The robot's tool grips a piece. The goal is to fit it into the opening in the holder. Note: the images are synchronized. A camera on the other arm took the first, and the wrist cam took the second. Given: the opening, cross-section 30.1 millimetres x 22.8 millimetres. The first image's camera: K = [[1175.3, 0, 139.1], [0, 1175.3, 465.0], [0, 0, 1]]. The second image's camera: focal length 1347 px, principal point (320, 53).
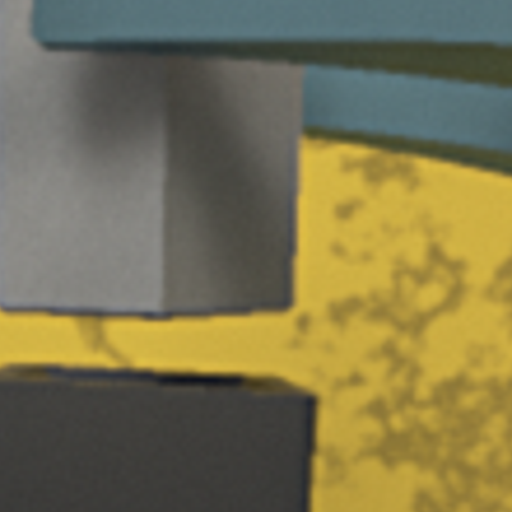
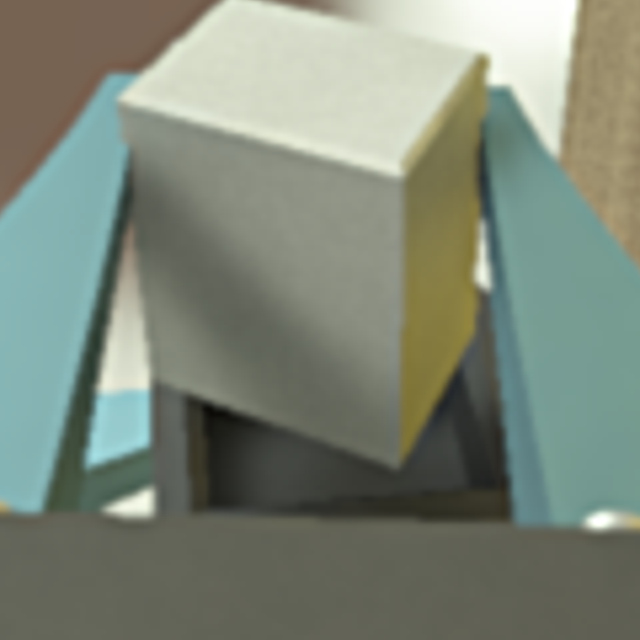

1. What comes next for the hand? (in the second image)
Swing the piece's tail end 3° to the right, pivoting on its leading end. Roll it 33° anticlockwise, as seen from its tail end. Shift the piece 0.003 m to the right and 0.001 m further from the camera. Then guide it straight in.
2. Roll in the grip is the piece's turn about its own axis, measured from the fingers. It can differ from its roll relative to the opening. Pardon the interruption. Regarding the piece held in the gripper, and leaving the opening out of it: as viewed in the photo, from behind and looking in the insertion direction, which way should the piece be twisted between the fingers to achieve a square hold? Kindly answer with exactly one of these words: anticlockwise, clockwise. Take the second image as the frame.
anticlockwise
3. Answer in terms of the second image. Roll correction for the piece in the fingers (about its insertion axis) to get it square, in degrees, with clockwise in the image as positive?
-25°
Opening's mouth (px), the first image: (145, 376)
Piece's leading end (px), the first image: (151, 313)
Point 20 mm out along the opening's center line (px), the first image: (154, 195)
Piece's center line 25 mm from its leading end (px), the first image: (155, 76)
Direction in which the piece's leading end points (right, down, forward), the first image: [-0.02, 0.99, 0.17]
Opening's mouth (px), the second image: (340, 400)
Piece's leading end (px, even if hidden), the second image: (315, 359)
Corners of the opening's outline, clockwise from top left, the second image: (197, 335), (452, 317), (498, 472), (209, 497)
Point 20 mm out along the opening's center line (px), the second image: (348, 264)
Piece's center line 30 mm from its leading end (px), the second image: (308, 128)
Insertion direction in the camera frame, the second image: [-0.03, 0.83, 0.55]
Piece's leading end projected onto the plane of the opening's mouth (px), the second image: (313, 404)
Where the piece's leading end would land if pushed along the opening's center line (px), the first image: (147, 377)
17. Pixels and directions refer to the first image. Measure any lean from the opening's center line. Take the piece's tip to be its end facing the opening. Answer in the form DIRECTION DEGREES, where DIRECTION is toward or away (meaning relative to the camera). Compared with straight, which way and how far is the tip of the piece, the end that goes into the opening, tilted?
away 3
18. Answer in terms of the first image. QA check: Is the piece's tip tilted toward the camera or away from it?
The tip is tilted 3° away from the camera.
